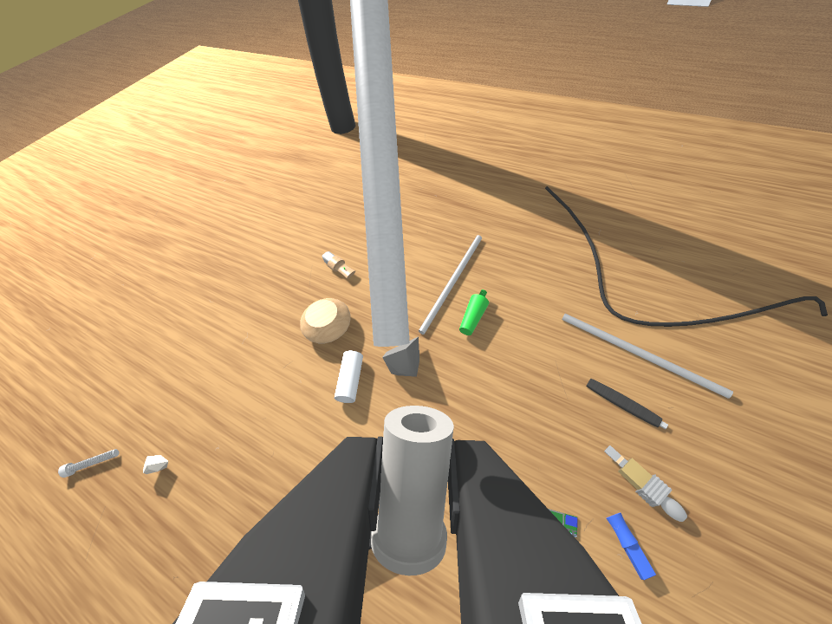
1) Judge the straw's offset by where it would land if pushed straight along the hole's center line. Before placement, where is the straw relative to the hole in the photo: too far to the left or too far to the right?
It's too far to the left.
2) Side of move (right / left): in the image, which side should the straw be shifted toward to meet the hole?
Right
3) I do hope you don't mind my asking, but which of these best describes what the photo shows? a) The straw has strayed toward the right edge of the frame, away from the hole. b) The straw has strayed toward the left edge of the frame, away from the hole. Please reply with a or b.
b
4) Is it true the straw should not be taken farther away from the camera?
No
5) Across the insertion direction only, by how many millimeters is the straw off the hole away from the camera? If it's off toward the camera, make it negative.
-3.0 mm
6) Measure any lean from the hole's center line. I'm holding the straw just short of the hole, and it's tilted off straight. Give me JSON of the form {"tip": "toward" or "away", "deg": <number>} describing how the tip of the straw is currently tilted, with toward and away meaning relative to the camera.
{"tip": "toward", "deg": 10}
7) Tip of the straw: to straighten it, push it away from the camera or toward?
Away
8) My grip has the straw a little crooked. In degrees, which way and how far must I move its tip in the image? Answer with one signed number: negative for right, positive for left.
8°
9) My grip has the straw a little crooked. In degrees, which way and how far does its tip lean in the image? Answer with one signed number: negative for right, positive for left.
-8°
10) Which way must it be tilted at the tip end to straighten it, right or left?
left
